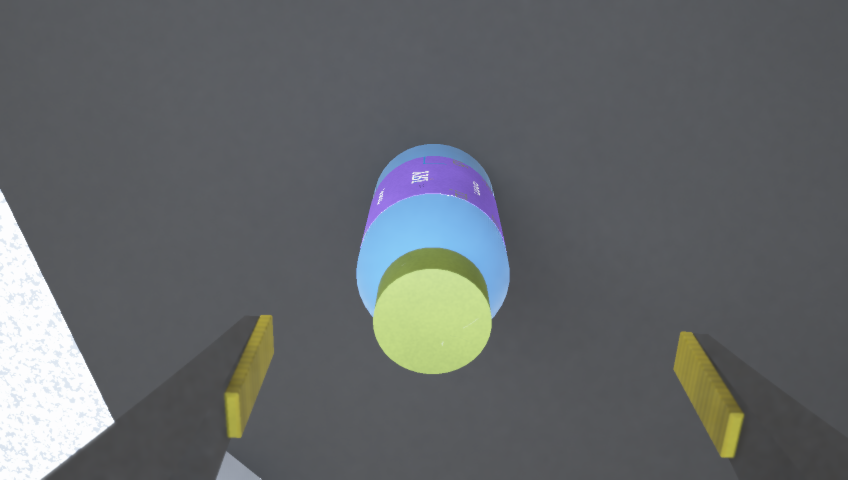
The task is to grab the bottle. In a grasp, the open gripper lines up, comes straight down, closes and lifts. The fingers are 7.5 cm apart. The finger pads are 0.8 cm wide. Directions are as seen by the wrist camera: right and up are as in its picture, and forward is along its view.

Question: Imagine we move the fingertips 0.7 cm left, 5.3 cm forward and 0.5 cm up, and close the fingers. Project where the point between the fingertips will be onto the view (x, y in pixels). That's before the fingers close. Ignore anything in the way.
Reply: [431, 294]

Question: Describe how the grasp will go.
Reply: It's held firmly, and lifts cleanly.
